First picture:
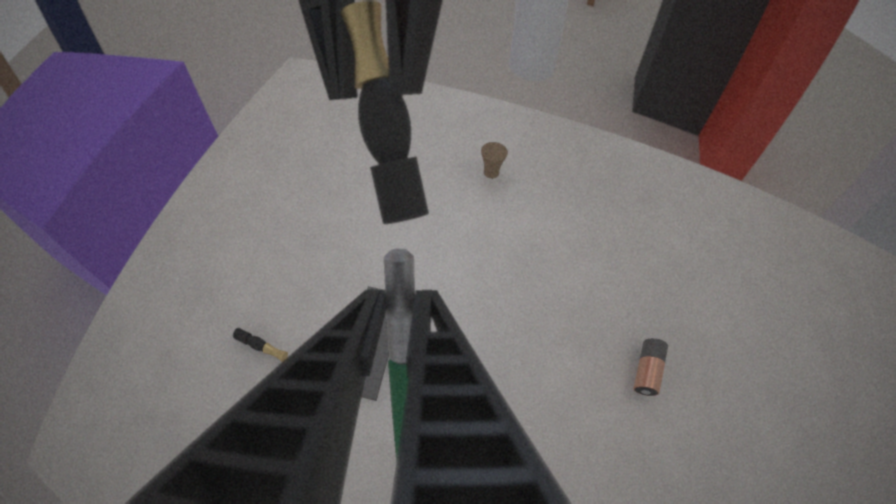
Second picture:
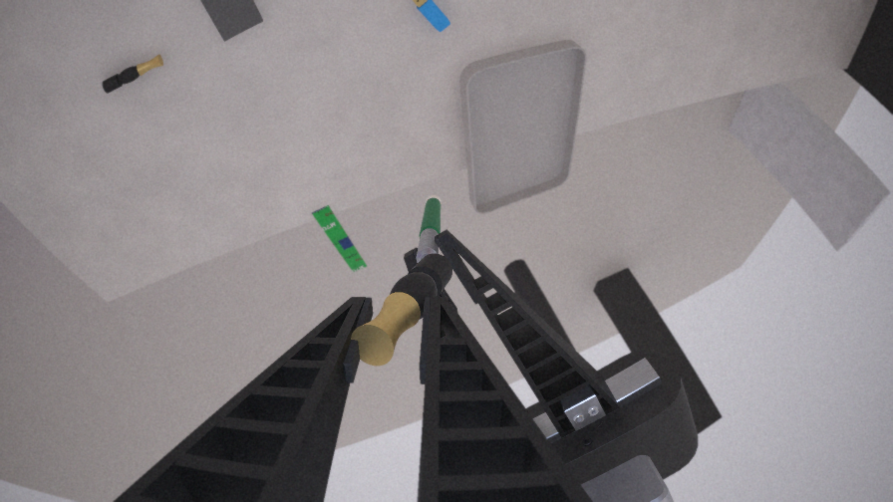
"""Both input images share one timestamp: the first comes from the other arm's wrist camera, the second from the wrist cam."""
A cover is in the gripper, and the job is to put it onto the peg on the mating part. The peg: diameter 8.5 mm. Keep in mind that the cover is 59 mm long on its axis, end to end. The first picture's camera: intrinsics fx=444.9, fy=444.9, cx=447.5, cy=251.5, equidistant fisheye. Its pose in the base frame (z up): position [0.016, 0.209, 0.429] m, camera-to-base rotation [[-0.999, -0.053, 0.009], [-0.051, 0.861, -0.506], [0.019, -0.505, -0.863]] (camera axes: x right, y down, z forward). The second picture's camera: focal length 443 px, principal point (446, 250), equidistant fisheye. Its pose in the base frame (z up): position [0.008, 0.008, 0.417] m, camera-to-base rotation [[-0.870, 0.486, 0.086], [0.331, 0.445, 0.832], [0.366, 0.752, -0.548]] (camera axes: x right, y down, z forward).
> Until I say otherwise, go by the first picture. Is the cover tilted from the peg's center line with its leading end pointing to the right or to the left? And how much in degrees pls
right, 11°
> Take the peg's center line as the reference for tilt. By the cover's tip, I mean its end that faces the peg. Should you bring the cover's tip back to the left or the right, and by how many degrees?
The left, 11°
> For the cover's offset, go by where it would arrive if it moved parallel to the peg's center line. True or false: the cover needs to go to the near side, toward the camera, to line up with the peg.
False
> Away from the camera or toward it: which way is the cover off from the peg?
toward
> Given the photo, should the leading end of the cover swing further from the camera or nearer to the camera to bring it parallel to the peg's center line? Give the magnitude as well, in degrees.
further, 9°
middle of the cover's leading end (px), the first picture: (406, 219)
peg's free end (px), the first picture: (398, 250)
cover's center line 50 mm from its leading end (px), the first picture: (367, 39)
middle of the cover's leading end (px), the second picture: (435, 269)
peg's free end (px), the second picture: (427, 259)
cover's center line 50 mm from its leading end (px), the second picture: (385, 329)
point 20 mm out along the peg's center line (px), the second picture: (425, 277)
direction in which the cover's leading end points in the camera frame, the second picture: [0.24, -0.27, 0.93]
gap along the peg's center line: 10 mm
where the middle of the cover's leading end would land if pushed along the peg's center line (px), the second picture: (436, 261)
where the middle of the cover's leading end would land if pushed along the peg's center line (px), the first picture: (407, 253)
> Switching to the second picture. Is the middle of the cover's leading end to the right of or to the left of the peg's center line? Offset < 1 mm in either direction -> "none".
right
